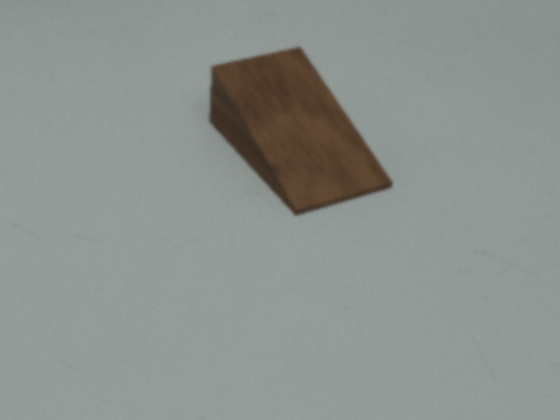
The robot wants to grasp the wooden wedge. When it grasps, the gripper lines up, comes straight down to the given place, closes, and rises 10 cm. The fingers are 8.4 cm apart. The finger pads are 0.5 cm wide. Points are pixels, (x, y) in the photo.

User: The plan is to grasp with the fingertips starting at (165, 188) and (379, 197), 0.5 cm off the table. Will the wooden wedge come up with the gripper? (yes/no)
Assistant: no
